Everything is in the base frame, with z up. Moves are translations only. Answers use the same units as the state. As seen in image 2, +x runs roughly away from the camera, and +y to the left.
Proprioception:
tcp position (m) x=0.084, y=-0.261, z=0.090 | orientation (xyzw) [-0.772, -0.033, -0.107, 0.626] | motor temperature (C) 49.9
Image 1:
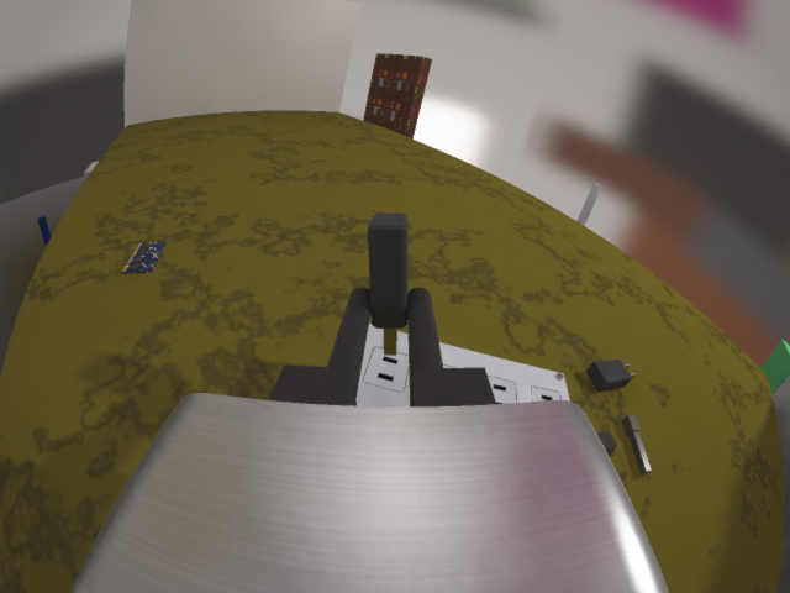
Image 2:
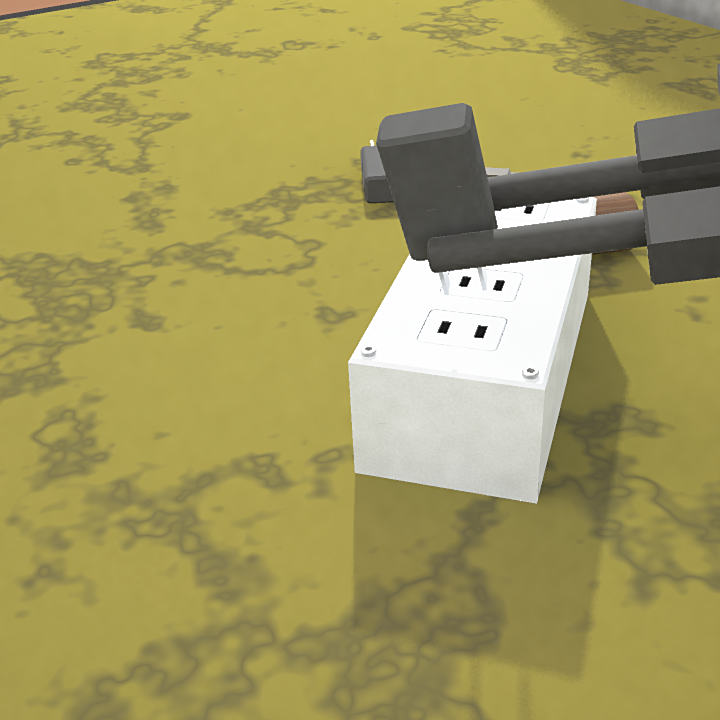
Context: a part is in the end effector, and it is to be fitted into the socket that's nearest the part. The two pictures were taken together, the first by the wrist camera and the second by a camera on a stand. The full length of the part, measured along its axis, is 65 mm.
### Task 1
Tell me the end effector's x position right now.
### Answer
0.084

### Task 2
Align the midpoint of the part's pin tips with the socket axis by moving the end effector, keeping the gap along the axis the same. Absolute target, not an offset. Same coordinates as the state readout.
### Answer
x=0.086, y=-0.260, z=0.090
